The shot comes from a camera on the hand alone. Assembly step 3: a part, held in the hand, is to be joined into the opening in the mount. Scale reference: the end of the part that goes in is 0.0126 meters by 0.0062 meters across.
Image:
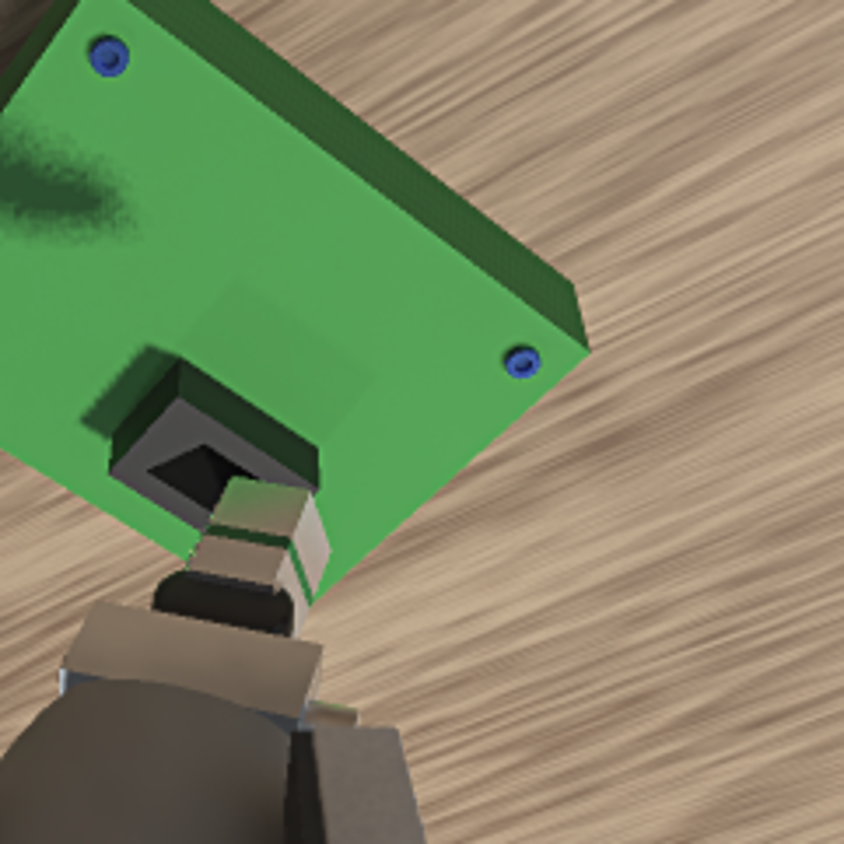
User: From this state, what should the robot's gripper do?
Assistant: Swing the part's rear end 14° right and 3° to the far side, pivoting on its tip. Roll it 36° clockwise, as seen from its rear end. Move the part 6.1 mm left and 22.1 mm to the far side. Then slide it straight in.
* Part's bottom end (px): (270, 509)
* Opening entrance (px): (213, 482)
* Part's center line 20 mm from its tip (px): (215, 635)
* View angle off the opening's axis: 37°
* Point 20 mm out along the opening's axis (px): (208, 591)
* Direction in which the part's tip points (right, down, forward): [0.29, -0.62, 0.72]
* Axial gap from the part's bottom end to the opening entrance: 33.5 mm
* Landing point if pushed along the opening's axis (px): (271, 321)
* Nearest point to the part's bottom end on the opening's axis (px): (203, 675)
